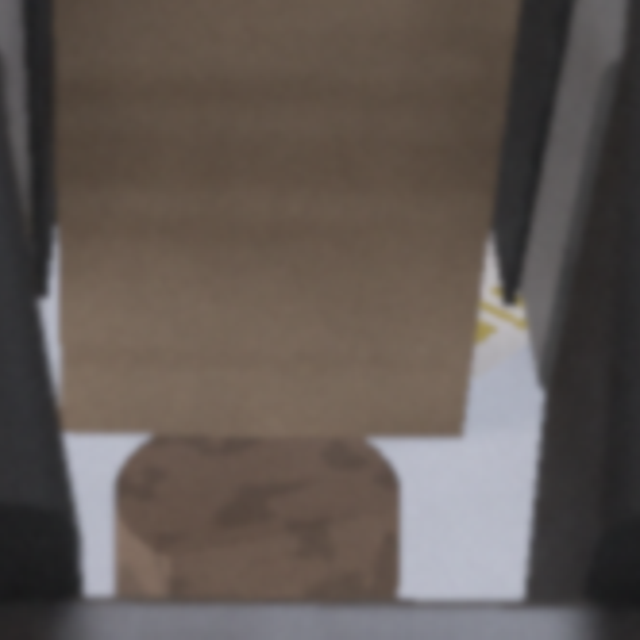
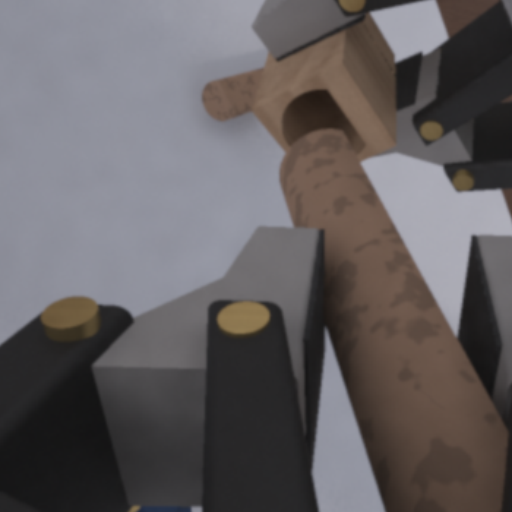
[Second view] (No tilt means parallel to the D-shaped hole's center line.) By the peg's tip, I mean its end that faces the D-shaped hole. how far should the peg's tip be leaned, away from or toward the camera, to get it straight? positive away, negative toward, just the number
-10°

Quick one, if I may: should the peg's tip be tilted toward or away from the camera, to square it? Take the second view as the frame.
Toward

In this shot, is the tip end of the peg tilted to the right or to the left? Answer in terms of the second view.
It's tilted to the left.

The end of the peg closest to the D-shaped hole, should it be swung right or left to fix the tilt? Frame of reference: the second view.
It should be swung right.

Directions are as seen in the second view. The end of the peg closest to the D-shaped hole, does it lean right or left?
It leans left.

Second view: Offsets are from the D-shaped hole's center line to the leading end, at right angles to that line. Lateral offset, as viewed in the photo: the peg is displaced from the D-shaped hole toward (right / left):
Right

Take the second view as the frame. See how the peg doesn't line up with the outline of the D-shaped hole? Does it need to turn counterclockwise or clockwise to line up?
counterclockwise
